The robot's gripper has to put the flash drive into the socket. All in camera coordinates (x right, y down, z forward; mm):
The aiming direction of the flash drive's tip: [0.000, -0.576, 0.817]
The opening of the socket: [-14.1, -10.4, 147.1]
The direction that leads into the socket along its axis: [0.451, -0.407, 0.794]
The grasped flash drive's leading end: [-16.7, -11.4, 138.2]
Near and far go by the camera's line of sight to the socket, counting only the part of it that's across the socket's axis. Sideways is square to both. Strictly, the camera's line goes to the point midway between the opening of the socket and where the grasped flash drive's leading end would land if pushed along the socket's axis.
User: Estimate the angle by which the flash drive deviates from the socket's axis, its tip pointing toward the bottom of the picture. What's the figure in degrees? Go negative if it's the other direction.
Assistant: -22
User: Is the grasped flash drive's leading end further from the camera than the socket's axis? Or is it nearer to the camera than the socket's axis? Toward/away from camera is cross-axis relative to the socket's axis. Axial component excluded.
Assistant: Nearer
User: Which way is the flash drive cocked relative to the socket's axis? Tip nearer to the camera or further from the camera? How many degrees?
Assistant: 17° further
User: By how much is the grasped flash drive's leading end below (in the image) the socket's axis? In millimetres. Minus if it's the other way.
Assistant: -3
